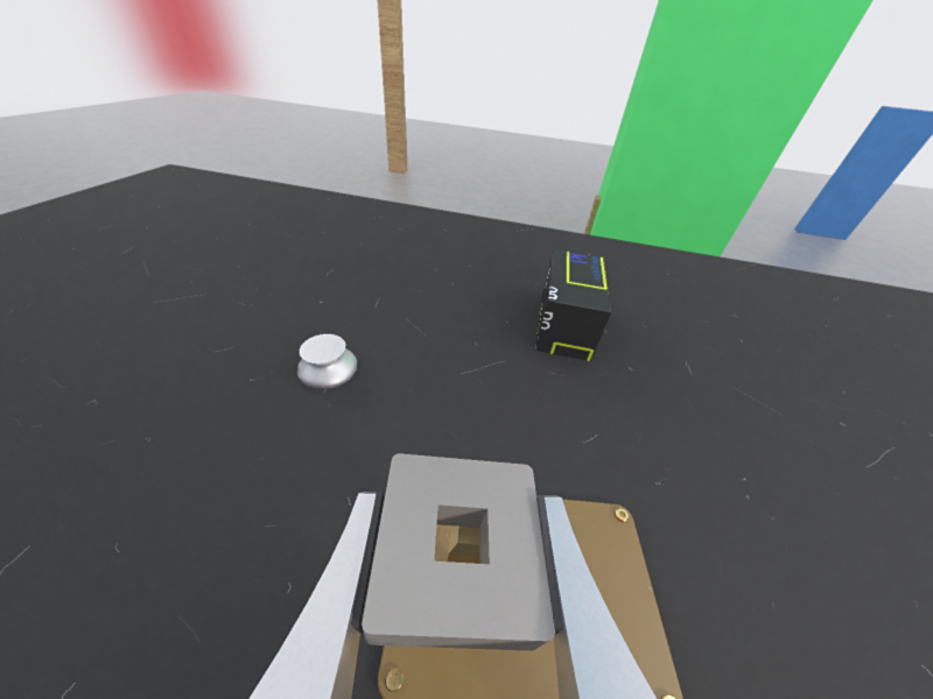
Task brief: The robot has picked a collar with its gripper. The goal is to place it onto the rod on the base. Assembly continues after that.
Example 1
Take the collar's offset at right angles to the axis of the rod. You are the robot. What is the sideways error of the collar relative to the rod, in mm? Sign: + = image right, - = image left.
-2.8 mm

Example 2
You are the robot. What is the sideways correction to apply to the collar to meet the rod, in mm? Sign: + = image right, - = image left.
+2.8 mm

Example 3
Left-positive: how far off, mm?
2.8 mm

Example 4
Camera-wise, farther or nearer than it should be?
Nearer

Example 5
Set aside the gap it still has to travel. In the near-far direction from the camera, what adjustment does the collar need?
Move it farther from the camera.

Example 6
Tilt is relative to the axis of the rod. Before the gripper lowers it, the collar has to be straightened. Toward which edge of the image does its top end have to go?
Left

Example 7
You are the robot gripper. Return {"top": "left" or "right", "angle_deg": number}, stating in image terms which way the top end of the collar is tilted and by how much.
{"top": "right", "angle_deg": 4.4}

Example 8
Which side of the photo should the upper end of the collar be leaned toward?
The left.

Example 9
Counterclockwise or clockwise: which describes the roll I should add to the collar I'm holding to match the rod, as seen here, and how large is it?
Clockwise, 3.2°.

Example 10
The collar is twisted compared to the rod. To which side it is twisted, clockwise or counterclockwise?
Counterclockwise
